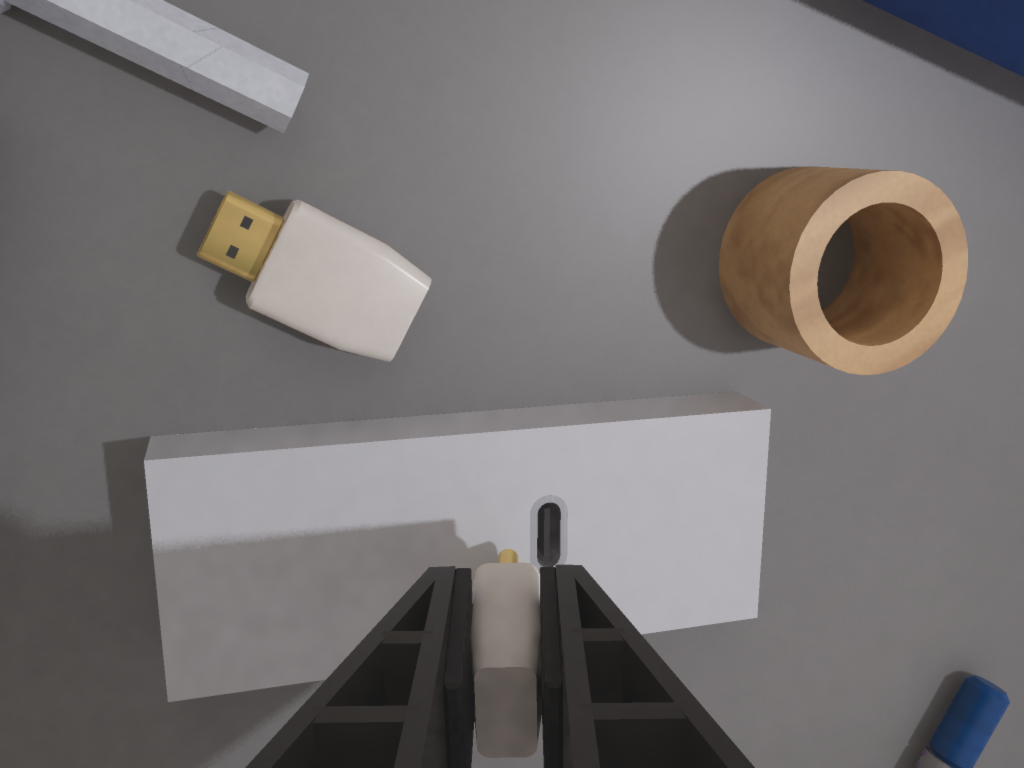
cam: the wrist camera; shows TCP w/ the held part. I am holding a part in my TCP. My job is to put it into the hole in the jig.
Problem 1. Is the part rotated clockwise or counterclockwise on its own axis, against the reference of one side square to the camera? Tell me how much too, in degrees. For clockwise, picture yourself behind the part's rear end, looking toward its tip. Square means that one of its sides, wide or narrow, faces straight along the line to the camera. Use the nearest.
counterclockwise, 2.1 degrees

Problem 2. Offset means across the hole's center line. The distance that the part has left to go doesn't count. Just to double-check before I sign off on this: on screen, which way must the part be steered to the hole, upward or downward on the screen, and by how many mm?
Upward, 3.9 mm

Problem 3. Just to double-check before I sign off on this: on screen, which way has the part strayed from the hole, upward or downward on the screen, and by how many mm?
Downward, 3.9 mm

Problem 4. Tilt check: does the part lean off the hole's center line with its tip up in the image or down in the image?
up

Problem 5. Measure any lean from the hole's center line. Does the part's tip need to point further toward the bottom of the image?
Yes

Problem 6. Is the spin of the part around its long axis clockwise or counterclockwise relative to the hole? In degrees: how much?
counterclockwise, 2.0 degrees

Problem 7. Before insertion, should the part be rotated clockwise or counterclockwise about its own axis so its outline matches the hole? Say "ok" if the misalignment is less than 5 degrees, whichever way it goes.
ok

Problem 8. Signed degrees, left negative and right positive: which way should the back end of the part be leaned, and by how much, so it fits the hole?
+15.7°

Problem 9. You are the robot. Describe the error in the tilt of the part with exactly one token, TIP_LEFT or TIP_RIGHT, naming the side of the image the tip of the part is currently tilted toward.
TIP_RIGHT
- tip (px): (508, 576)
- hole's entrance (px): (548, 535)
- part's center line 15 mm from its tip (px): (507, 651)
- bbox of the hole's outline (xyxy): [537, 502, 560, 567]
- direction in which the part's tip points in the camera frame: [0.01, -0.37, 0.93]
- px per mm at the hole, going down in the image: 7.3
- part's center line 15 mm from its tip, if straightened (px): (544, 634)
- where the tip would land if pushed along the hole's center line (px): (503, 568)
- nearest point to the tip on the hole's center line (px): (554, 542)
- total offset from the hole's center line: 7.1 mm
